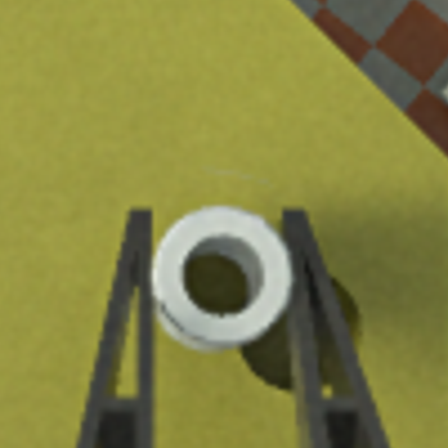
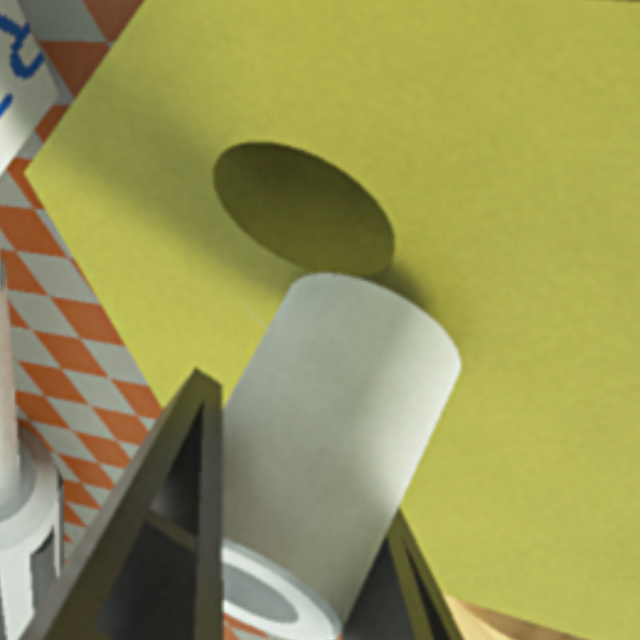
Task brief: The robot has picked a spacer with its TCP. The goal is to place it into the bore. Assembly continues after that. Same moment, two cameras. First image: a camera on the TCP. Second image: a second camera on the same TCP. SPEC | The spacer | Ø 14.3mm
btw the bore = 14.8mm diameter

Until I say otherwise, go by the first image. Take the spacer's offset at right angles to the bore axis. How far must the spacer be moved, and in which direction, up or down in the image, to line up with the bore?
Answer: 4.5 mm down
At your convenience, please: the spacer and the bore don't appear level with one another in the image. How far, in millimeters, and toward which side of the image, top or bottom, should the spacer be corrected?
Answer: Toward the bottom, 4.5 mm
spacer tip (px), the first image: (212, 289)
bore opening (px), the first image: (298, 329)
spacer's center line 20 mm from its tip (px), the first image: (221, 276)
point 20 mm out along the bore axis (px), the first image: (319, 326)
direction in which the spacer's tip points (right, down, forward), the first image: [0.00, 0.14, 0.99]
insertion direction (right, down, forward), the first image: [0.00, 0.11, 0.99]
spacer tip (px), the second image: (372, 333)
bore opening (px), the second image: (302, 212)
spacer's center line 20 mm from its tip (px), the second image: (254, 565)
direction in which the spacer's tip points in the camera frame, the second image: [0.43, -0.73, 0.53]
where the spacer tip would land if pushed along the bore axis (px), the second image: (384, 309)
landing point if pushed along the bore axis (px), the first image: (211, 290)
